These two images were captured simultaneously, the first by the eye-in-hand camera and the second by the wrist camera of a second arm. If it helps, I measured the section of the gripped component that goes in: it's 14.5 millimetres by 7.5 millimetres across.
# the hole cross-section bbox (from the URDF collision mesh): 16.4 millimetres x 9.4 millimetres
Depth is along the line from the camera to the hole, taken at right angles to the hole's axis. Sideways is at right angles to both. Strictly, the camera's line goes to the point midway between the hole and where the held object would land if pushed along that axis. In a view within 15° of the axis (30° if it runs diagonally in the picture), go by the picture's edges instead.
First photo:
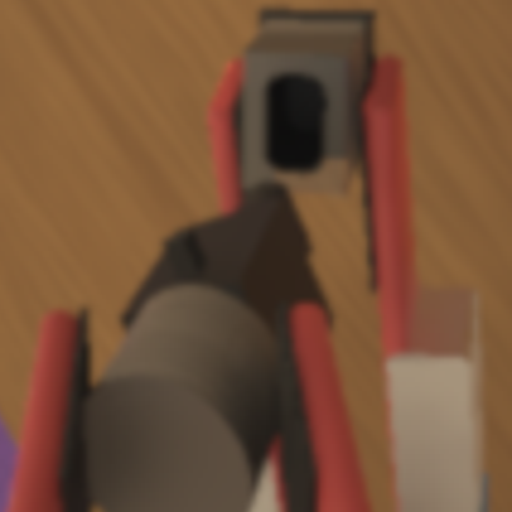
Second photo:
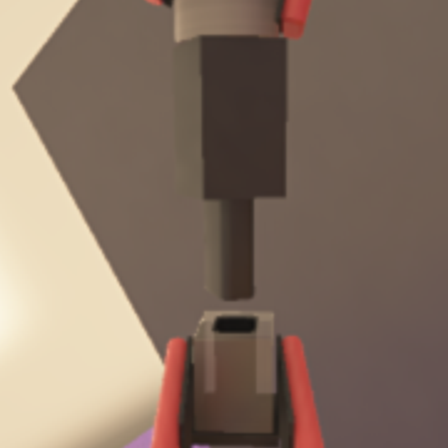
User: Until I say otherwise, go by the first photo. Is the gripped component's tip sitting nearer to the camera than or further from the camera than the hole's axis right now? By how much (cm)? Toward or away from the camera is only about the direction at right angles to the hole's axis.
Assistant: further, 1.23 cm
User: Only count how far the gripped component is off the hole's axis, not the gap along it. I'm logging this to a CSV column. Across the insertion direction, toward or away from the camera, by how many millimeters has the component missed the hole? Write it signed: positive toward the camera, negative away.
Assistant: -12.3
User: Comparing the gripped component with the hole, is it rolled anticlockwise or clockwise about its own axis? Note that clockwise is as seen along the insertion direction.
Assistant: anticlockwise
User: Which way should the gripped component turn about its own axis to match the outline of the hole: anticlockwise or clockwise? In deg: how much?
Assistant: clockwise, 23°
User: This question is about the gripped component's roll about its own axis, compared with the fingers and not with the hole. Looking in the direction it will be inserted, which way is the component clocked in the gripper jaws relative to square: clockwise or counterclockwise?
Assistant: Counterclockwise
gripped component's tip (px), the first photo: [280, 220]
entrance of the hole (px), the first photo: [294, 124]
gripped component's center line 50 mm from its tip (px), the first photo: [211, 364]
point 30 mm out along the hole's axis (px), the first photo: [260, 188]
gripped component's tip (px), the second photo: [229, 293]
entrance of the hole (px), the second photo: [236, 323]
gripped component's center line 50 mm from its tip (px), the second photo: [227, 50]
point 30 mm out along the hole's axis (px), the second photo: [235, 195]
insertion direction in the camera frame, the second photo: [0.01, 0.98, 0.18]
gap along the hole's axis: 1.01 cm
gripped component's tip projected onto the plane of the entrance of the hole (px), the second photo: [229, 339]
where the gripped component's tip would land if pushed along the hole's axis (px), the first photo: [290, 198]
